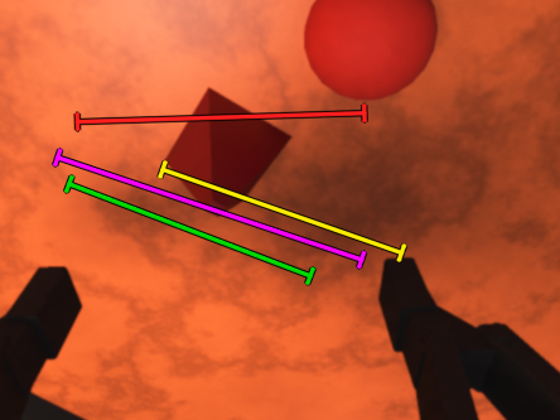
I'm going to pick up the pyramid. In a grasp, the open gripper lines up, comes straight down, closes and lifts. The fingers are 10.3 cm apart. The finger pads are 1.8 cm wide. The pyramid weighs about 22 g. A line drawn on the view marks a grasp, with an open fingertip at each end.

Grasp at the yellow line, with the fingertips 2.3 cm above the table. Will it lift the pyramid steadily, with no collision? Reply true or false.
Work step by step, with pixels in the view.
Open fingertips: (162, 169) and (401, 252)
Way in: clear.
The fingers overlap it by 1.8 cm from their tips.
Width at the pads: 1.9 cm
Once gripped, the pads press on it about 25° from head-on.
Weight: about 22 g
Center of mass: (224, 163), 0.3 cm horizontally from the middle of where it's gripped
The pads can hold that.
Answer: true
